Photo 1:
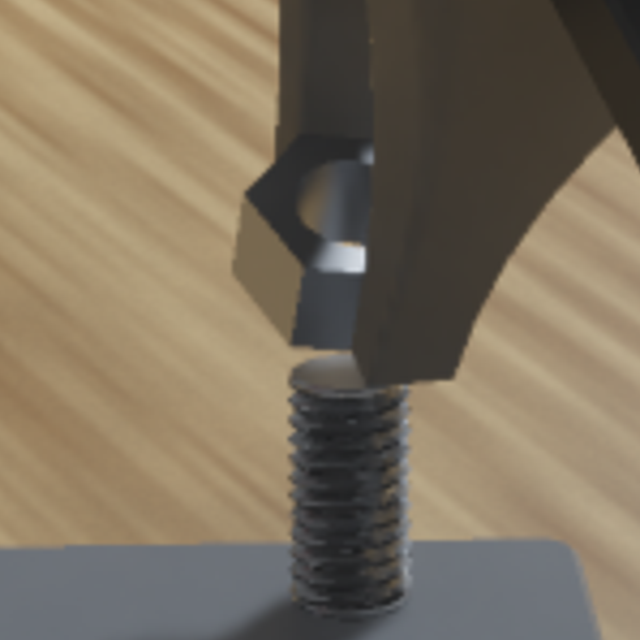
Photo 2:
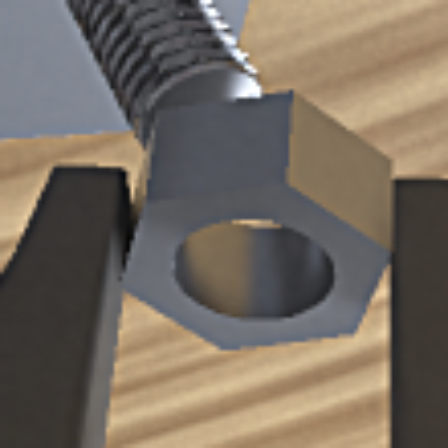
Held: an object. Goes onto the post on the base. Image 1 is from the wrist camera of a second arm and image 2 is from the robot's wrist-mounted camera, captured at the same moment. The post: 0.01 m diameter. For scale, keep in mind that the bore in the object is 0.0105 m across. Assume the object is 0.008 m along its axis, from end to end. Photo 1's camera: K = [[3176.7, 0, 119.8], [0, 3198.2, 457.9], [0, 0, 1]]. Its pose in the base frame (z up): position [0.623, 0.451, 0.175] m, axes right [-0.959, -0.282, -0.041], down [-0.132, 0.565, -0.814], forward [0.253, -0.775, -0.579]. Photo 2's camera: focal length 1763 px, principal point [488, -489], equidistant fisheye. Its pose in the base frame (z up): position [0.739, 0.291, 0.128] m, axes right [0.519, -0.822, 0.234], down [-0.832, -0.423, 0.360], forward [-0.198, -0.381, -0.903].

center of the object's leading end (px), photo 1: [346, 285]
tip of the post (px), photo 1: [349, 371]
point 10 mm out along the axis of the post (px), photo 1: [348, 249]
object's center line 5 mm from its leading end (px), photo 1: [354, 238]
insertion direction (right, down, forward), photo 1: [0.03, 0.94, 0.33]
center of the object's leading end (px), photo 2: [260, 176]
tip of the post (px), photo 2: [202, 118]
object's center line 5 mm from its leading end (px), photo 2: [256, 231]
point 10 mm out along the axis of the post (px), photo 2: [259, 214]
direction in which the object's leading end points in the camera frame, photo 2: [-0.04, -0.44, 0.90]
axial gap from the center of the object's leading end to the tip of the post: 6.6 mm
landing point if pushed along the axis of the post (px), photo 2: [223, 114]
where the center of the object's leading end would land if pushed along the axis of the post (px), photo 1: [346, 365]

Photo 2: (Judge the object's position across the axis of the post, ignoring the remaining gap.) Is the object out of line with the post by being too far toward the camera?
No

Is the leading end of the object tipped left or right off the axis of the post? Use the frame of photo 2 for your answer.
right

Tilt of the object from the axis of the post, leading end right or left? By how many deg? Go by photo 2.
right, 25°

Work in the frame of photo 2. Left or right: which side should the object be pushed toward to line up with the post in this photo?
left

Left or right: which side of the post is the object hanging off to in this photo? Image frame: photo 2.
right

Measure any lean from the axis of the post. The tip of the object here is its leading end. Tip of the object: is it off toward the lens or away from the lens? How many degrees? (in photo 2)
Away from the lens, 8°

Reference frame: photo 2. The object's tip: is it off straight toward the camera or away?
Away, by 8°.

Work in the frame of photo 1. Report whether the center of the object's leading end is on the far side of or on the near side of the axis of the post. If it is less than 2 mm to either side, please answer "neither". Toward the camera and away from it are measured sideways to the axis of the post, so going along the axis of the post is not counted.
neither

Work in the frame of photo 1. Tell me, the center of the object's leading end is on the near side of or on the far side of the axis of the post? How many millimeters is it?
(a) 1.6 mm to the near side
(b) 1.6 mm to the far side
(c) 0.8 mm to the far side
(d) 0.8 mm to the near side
b
